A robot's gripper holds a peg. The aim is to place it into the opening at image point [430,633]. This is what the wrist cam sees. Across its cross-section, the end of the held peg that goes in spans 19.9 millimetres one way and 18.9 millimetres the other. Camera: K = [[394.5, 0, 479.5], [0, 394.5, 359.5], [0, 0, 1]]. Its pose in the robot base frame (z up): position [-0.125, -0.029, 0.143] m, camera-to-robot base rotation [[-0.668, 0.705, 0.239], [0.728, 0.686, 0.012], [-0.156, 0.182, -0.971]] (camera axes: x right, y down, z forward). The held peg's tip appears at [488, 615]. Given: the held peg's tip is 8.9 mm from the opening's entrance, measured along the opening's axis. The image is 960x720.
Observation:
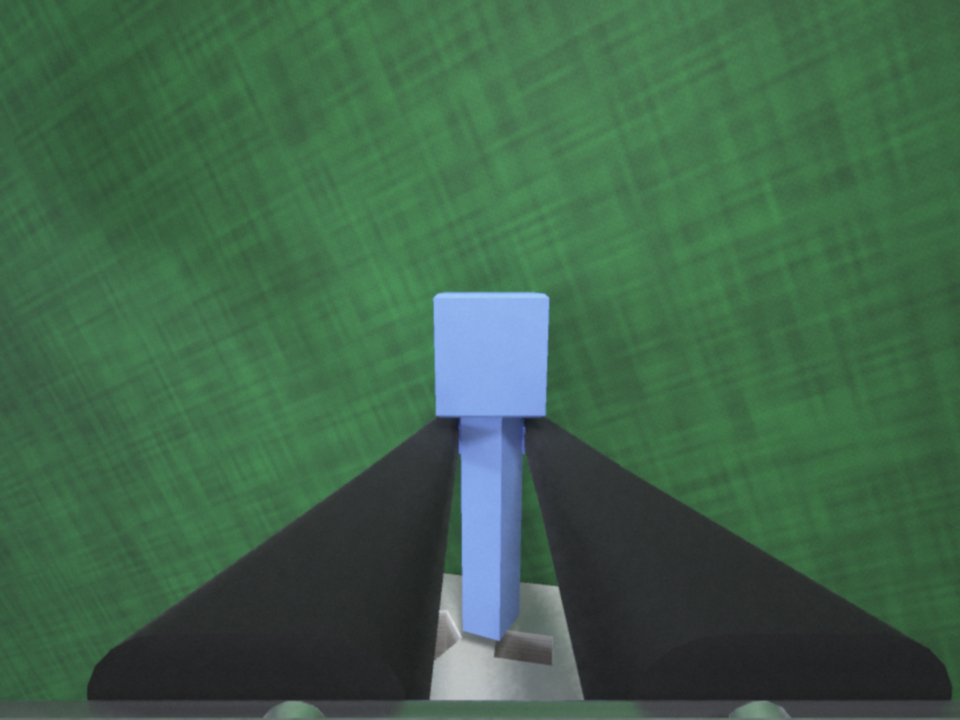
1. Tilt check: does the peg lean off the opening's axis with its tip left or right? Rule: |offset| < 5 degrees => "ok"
ok

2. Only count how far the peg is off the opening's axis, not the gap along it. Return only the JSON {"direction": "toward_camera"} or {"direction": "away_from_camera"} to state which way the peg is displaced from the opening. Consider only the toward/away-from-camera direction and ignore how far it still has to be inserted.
{"direction": "toward_camera"}

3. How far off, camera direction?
2.8 mm too close to the camera.

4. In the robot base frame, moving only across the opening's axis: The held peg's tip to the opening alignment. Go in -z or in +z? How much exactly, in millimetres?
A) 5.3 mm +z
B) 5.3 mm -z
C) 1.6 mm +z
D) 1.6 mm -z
C

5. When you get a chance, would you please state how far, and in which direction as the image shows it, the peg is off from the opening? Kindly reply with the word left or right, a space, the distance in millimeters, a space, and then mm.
right 20.1 mm

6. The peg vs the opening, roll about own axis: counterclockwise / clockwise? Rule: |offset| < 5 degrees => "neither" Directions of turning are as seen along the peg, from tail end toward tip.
counterclockwise

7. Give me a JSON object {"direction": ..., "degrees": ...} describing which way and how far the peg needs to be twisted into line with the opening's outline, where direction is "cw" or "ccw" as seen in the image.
{"direction": "cw", "degrees": 9}

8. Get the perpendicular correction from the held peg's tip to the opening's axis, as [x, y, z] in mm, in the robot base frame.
[13.7, -14.9, 1.6]

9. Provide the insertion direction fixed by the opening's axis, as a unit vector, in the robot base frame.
[0.74, 0.68, 0.00]

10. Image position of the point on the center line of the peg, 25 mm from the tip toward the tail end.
[488, 549]

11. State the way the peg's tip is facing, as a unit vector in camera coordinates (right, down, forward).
[0.00, 0.98, 0.18]

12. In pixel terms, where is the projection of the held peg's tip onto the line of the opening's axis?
[429, 611]

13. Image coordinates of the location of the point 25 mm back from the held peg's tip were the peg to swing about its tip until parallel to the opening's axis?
[488, 549]

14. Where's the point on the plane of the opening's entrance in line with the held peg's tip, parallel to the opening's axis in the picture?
[488, 637]
